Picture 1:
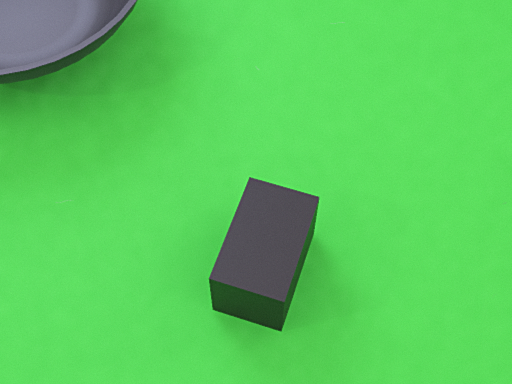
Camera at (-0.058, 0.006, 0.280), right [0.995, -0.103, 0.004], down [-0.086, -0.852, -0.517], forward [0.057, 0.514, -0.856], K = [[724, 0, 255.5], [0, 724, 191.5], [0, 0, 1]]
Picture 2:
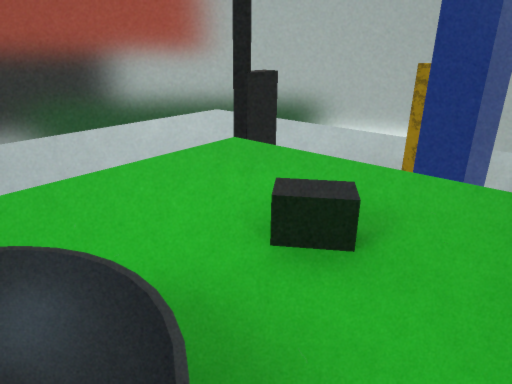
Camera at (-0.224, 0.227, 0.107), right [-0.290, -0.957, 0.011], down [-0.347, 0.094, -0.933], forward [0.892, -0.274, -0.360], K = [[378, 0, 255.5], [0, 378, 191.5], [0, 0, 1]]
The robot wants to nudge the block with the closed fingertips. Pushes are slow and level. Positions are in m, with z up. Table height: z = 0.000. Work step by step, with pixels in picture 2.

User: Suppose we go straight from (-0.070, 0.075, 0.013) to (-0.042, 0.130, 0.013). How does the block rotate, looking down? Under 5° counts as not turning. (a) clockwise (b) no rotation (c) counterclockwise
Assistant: Center of mass: (313, 212)
Path: (433, 227) to (323, 218)
The line of the push goes through the center of mass.
That leaves almost no lever to turn it.
Answer: b
